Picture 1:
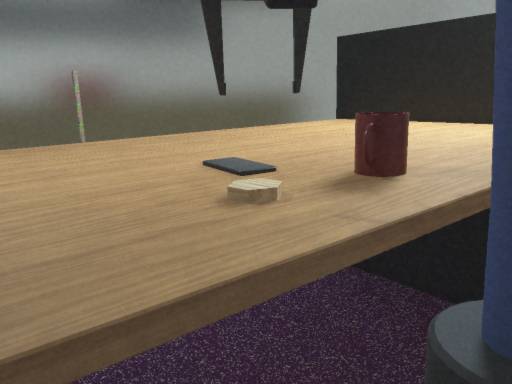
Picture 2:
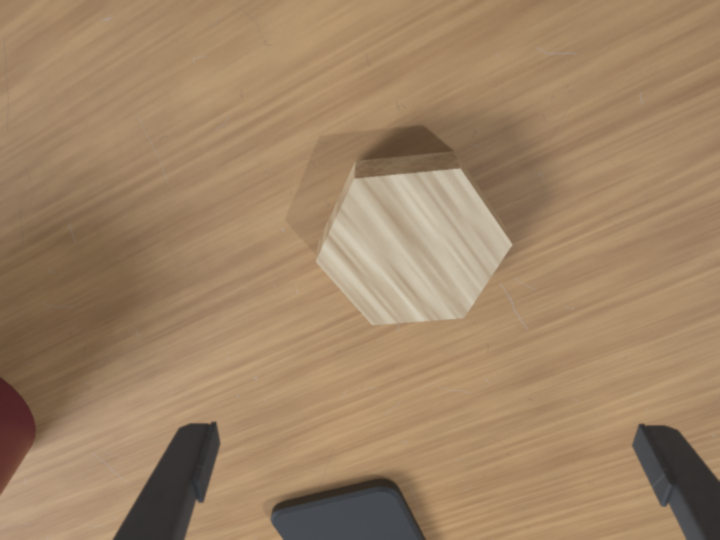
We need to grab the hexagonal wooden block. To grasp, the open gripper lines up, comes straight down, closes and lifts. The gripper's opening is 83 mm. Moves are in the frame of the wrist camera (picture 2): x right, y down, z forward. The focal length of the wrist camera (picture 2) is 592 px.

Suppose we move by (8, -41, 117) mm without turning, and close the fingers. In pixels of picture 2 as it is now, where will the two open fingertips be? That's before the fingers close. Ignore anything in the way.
(308, 248) and (517, 248)

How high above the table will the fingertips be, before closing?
10 mm

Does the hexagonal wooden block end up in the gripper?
Yes.
